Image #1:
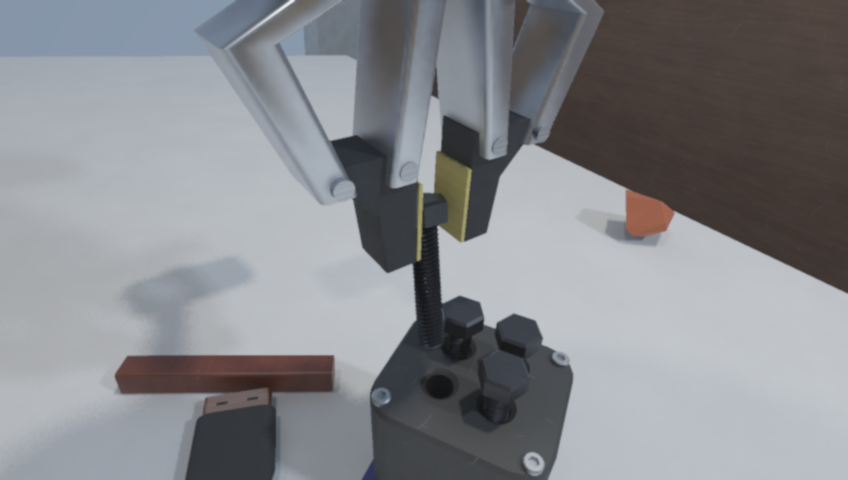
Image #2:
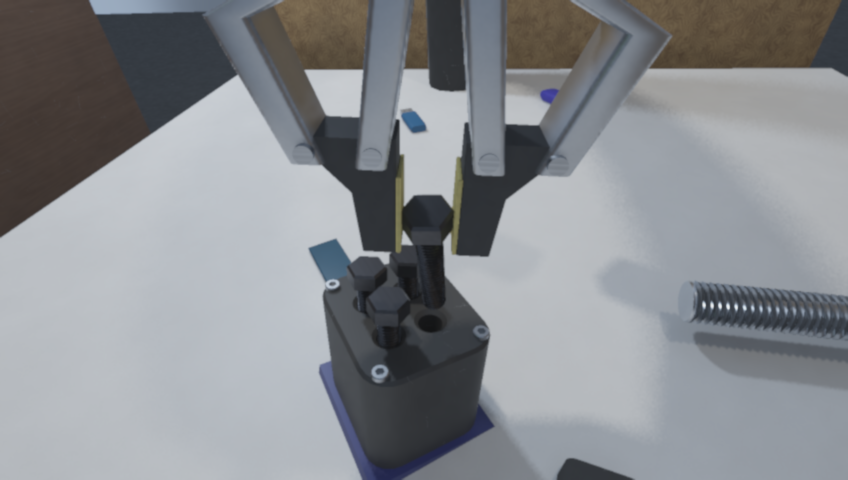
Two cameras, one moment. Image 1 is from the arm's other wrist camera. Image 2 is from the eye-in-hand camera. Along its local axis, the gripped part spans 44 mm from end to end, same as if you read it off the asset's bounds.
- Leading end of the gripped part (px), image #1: (430, 341)
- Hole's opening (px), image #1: (439, 383)
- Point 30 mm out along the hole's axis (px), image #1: (446, 313)
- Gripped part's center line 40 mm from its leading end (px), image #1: (422, 211)
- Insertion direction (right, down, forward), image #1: [-0.03, 0.81, 0.58]
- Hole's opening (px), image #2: (430, 320)
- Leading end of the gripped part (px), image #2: (434, 299)
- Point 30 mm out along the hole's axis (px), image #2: (434, 253)
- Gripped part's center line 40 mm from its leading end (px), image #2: (427, 220)
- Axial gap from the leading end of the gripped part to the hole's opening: 14.7 mm
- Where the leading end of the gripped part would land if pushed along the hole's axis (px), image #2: (432, 330)
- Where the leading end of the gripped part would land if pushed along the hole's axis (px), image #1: (428, 373)

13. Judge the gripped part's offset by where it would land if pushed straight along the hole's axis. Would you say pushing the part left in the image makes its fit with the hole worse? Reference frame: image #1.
Yes

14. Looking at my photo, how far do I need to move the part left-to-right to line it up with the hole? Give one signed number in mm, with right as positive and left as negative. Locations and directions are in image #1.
+3.6 mm

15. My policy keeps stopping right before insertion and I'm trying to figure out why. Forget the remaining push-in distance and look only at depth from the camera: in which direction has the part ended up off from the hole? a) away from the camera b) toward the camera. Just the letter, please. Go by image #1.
a

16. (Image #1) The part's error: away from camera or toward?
Away from the camera.

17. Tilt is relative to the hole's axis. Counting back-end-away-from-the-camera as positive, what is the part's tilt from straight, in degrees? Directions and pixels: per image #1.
16 degrees

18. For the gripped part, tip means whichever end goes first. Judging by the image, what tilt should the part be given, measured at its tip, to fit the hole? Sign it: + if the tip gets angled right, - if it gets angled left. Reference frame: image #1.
-7°

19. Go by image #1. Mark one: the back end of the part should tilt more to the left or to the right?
right

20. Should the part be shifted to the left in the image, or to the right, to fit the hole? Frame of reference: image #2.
It should be shifted to the left.

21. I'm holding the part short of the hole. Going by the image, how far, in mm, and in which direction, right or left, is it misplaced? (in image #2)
0.8 mm, right
